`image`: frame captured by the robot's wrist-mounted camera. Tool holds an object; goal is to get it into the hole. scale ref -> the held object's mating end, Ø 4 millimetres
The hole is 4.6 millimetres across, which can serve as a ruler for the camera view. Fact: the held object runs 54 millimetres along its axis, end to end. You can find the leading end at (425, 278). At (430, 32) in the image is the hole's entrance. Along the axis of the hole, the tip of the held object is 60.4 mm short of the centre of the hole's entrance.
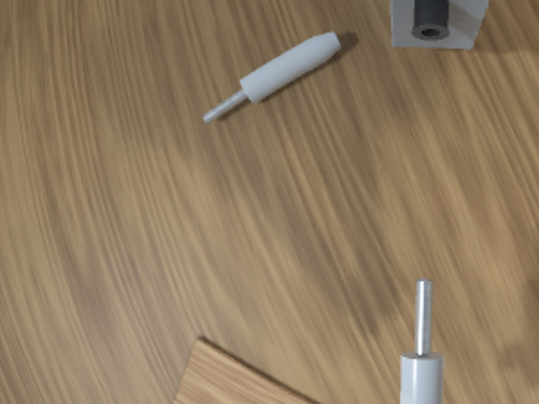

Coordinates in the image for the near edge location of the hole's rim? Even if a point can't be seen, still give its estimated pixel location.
(430, 28)
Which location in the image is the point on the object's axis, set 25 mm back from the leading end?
(422, 383)
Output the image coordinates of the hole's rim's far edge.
(430, 36)
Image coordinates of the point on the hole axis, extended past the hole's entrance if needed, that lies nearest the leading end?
(426, 278)
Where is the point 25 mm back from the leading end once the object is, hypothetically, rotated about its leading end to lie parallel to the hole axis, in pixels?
(425, 382)
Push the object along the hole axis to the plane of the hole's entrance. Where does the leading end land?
(429, 30)
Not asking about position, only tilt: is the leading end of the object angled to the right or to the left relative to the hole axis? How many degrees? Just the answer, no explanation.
Right, 2°
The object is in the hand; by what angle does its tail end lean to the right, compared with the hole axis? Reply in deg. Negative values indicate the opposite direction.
-2
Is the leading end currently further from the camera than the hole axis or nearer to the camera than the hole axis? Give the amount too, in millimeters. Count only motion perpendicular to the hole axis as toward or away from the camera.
Nearer, 1.2 mm
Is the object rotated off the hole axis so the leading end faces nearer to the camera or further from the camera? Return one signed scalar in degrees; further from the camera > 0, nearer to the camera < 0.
2
